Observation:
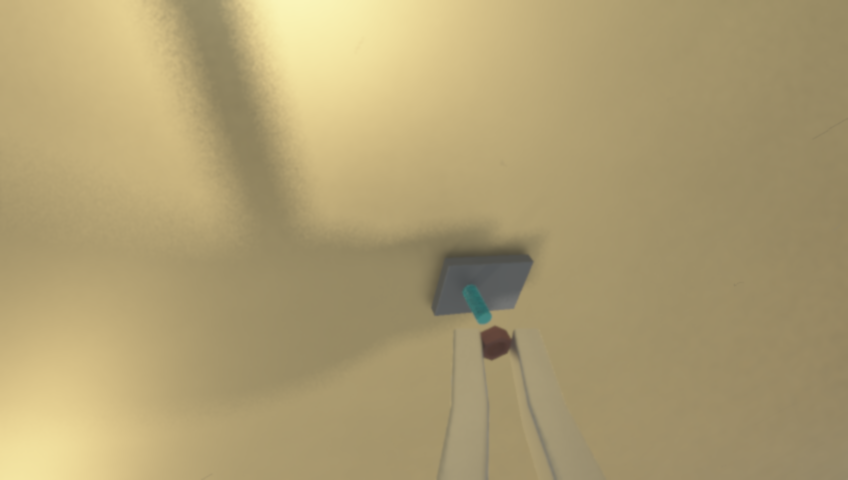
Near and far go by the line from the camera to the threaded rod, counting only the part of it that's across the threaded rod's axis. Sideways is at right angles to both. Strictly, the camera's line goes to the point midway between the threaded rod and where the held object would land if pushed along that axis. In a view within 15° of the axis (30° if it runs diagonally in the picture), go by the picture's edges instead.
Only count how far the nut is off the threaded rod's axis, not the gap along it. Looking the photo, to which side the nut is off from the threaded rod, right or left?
Left
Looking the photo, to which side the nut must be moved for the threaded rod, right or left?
Right
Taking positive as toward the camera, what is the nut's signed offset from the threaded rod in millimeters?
+9.2 mm
